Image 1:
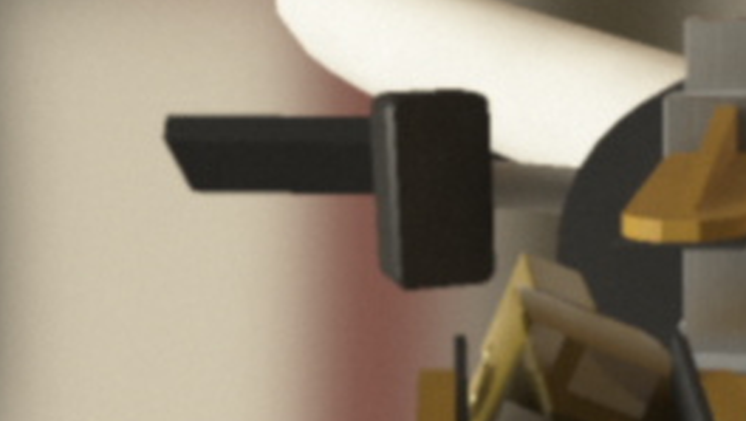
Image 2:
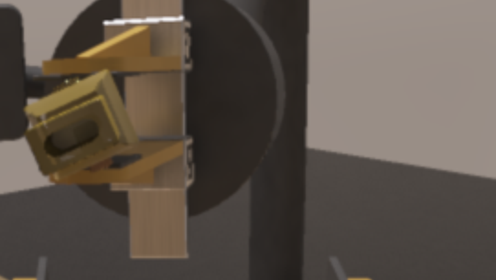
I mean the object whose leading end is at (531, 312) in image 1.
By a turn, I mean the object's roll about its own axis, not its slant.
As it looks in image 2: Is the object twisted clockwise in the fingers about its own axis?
No
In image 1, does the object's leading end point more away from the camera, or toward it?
Away
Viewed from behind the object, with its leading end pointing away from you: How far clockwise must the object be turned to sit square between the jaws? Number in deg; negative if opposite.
-22
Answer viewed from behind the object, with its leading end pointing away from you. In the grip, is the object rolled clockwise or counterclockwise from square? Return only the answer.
Clockwise
